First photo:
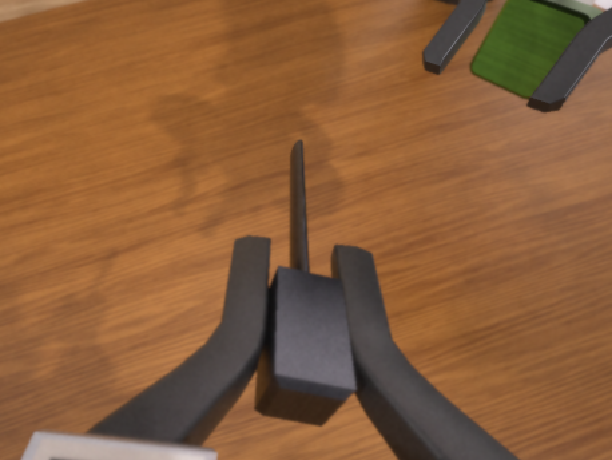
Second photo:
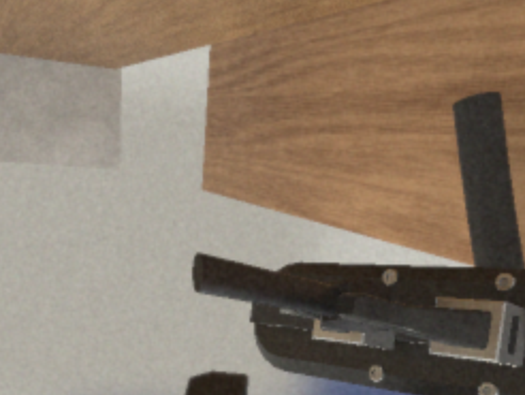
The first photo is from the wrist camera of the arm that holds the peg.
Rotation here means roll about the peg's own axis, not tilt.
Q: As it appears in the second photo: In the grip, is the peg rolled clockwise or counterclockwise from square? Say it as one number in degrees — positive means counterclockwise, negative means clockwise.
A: 10
